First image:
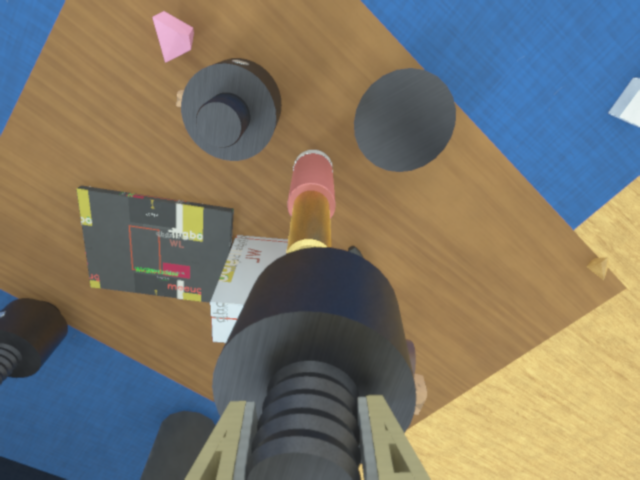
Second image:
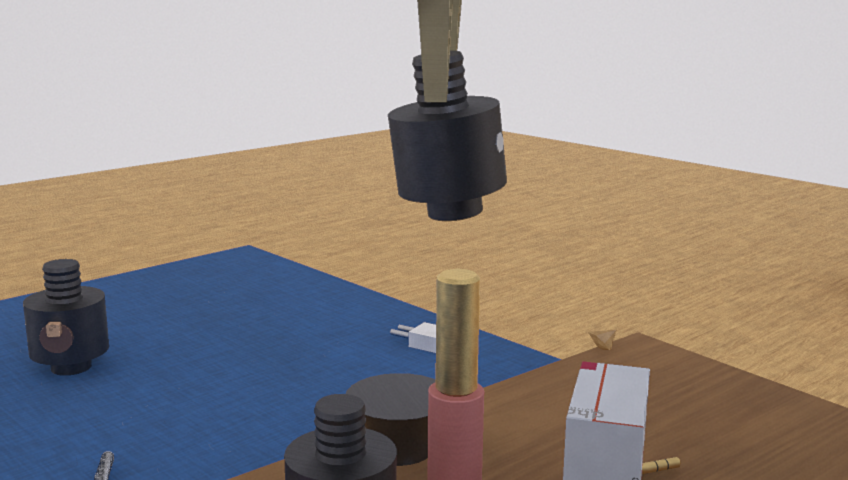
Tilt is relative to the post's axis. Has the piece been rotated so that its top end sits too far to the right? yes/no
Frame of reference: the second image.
no
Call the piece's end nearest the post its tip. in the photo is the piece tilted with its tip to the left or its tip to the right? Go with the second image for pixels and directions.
right
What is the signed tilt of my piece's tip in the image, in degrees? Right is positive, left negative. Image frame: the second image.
7.2°
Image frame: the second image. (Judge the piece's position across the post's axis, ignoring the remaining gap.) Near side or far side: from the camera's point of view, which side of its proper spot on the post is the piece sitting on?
Far side
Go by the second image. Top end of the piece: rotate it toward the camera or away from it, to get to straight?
Away
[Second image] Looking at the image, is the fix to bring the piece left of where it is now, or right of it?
The fix is to bring it right.
